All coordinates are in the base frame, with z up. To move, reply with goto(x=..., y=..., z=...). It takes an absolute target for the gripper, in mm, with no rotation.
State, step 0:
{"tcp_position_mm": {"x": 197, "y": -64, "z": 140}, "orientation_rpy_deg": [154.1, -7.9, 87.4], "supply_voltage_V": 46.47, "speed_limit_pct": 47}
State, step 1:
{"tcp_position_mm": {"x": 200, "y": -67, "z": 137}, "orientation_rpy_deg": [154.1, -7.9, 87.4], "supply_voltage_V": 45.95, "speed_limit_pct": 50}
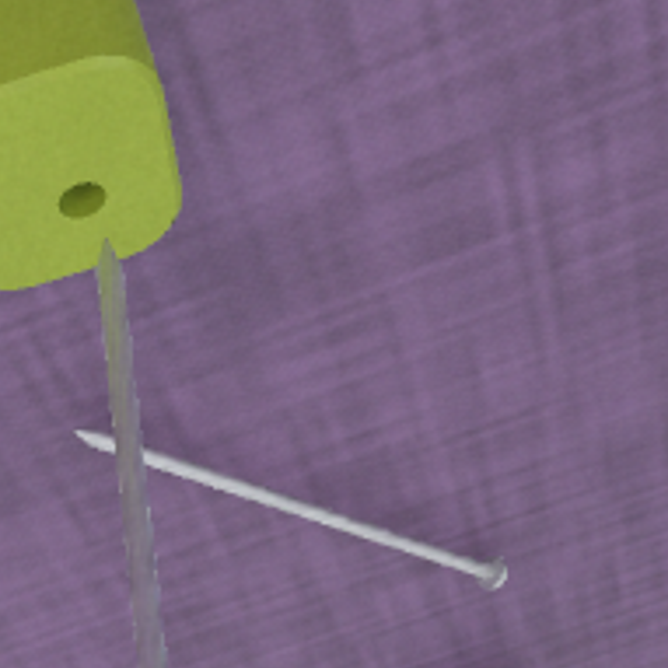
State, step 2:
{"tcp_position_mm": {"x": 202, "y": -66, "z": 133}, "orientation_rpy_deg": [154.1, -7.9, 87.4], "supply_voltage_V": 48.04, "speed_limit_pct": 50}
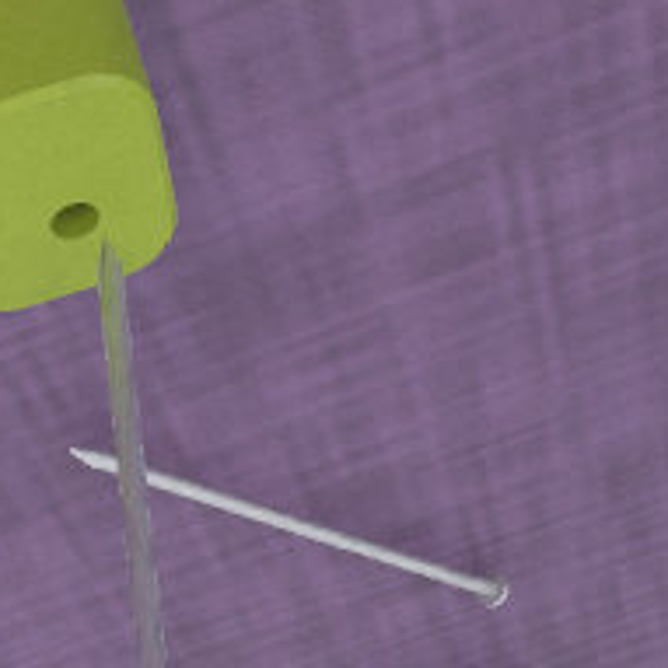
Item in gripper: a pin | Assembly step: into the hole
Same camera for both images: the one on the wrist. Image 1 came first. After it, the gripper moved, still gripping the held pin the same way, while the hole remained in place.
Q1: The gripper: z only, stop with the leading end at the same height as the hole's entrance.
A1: goto(x=202, y=-66, z=132)
